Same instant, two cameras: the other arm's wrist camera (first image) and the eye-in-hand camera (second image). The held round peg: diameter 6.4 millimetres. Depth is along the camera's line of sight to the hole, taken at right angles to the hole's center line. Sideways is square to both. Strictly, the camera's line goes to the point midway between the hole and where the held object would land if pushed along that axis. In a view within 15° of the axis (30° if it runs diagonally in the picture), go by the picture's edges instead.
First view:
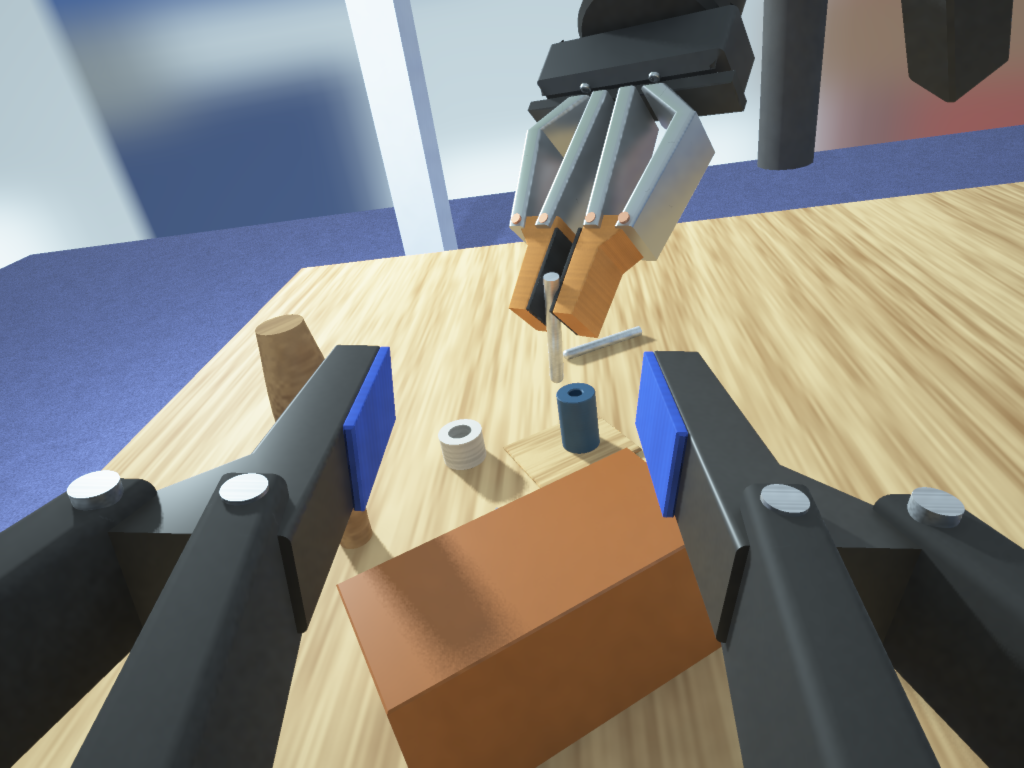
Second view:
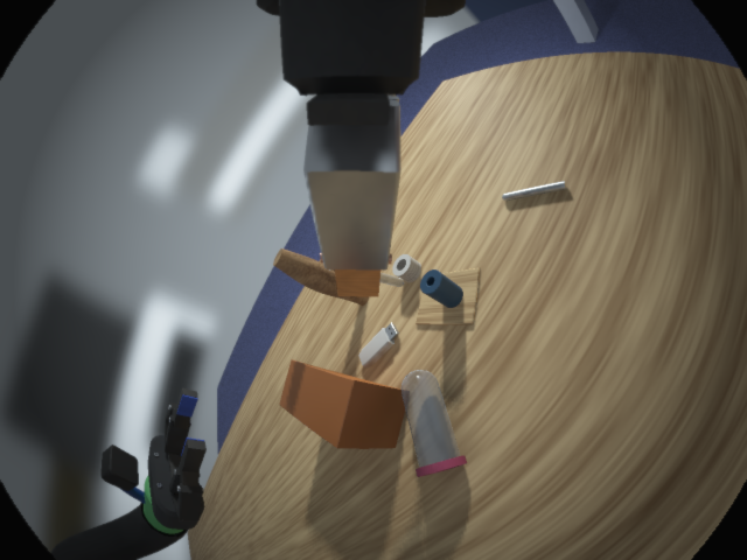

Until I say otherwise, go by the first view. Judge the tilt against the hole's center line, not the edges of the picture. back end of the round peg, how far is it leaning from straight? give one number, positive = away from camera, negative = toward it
-12°

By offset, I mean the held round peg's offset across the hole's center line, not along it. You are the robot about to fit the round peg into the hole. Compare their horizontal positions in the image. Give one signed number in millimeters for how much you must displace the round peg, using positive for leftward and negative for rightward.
-8 mm

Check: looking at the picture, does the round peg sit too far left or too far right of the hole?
Too far left

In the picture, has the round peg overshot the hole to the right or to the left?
It has overshot to the left.

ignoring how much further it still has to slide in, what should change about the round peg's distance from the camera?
make it farther

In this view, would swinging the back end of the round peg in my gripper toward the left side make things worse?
No
